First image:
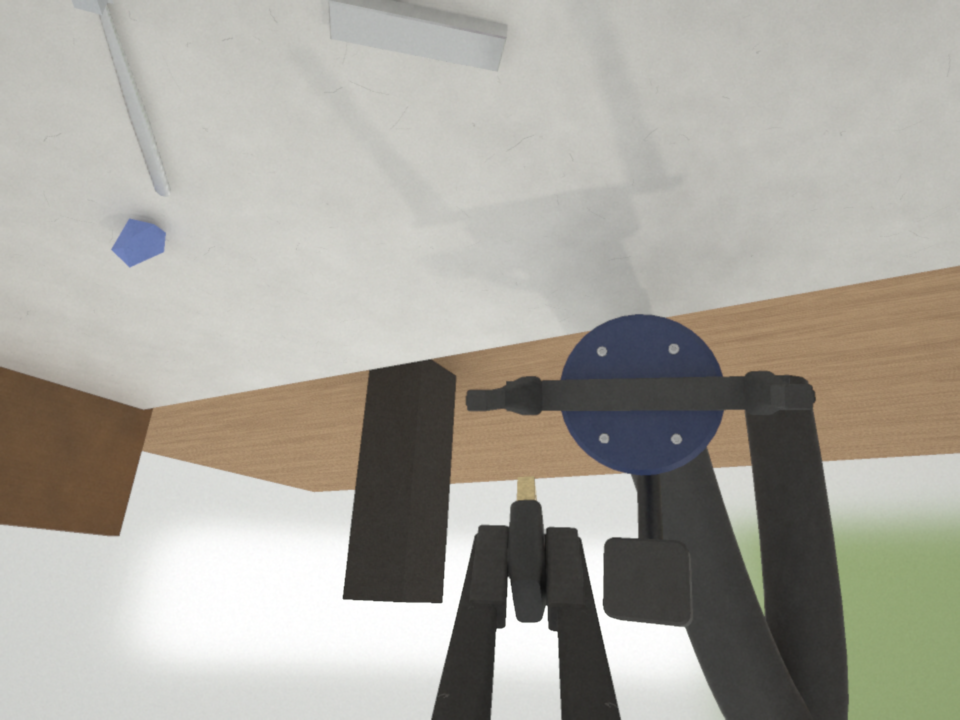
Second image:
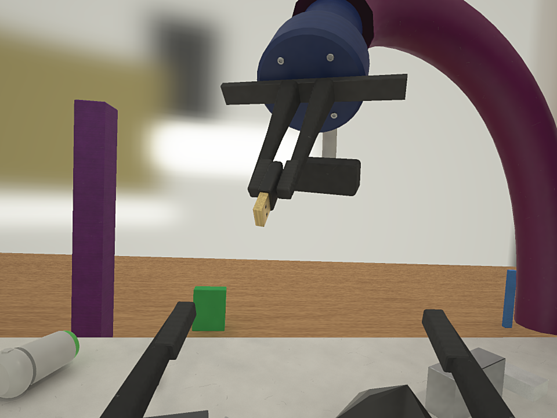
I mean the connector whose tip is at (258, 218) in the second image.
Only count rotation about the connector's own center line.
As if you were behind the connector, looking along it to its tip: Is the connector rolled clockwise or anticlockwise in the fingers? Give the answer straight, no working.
anticlockwise
